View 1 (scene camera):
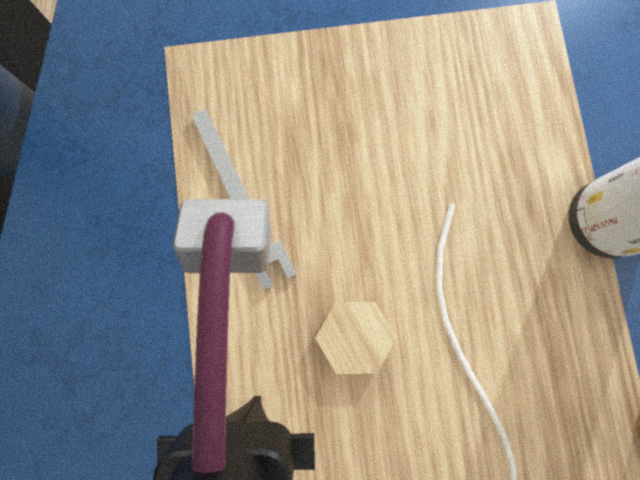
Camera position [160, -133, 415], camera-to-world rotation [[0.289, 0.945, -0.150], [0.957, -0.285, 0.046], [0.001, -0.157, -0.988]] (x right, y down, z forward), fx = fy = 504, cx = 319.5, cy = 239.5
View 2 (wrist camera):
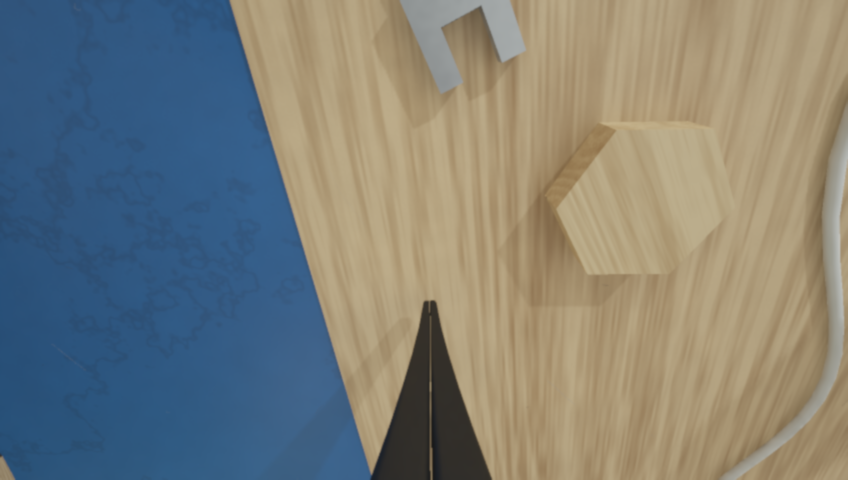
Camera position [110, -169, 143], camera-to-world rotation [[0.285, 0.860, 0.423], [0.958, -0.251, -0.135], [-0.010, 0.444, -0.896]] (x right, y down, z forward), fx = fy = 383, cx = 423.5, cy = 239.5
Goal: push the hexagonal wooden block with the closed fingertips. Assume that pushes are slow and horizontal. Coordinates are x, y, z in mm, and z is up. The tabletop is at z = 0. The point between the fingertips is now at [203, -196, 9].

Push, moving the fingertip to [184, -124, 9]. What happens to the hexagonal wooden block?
It slides along with almost no turn.
